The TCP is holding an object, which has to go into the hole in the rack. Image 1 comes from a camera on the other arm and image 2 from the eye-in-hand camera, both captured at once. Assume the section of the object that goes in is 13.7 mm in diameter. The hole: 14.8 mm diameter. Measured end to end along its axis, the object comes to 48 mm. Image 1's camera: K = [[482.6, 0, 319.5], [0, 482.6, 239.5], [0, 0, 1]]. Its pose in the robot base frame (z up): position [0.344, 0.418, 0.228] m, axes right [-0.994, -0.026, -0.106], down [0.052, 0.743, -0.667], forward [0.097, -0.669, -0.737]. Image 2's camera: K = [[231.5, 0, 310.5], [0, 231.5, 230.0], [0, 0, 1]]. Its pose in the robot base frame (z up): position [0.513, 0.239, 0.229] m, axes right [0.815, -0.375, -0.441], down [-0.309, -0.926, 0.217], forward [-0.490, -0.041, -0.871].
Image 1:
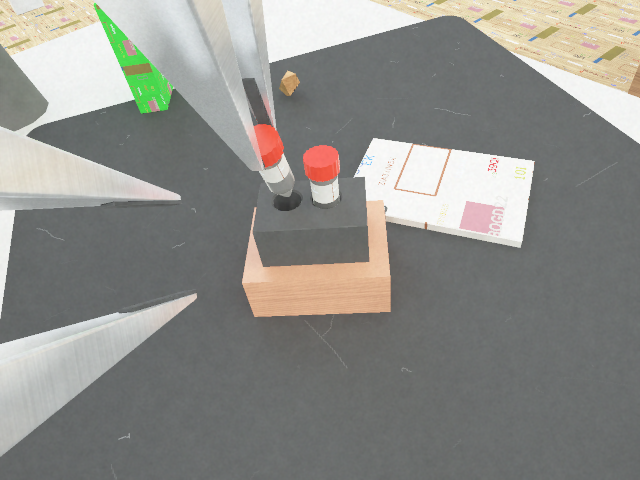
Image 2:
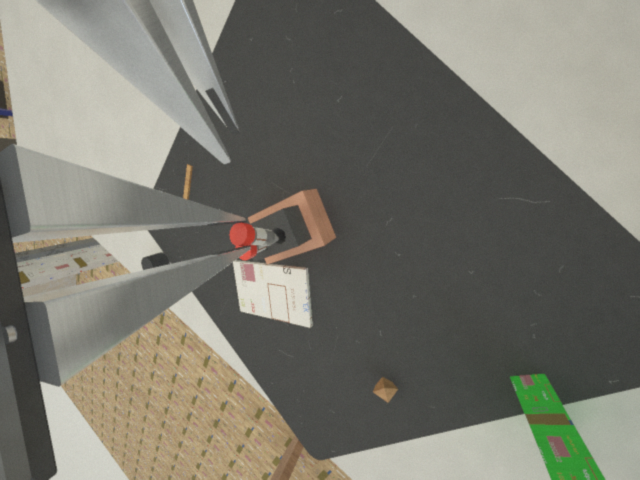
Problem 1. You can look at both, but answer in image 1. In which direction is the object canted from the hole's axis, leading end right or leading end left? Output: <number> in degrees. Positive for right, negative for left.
9
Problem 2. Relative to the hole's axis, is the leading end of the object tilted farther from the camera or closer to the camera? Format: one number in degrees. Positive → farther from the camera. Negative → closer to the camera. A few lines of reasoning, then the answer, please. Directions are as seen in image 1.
If it were straight, the object would be seen about 49° from end-on
It's seen about 33° from end-on
Its tail end leans 49 - 33 = 16° closer to the camera, so its leading end points farther from the camera
Final answer: 16
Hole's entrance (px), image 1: [286, 199]
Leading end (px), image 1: [287, 194]
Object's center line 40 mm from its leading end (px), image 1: [264, 150]
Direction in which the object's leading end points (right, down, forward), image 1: [0.20, 0.40, 0.89]
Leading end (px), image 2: [277, 238]
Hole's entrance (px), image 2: [278, 236]
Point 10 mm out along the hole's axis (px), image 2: [271, 239]
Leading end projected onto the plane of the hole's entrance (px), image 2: [278, 238]
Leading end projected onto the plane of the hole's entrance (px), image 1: [288, 197]
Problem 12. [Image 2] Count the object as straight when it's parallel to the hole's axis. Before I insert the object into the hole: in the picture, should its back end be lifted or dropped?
Dropped
